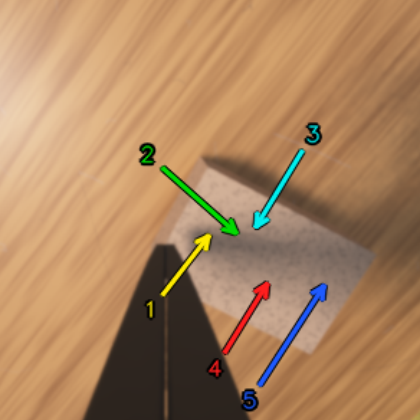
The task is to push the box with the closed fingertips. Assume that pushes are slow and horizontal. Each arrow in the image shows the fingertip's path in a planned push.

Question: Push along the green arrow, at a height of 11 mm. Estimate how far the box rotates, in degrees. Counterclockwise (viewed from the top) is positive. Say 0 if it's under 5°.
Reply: 0
